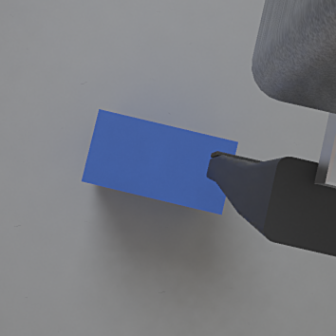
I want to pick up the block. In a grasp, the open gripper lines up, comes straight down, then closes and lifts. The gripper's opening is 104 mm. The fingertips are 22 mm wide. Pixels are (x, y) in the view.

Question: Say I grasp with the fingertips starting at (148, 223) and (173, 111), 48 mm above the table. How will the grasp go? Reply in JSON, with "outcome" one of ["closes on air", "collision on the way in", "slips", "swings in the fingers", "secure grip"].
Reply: {"outcome": "secure grip"}
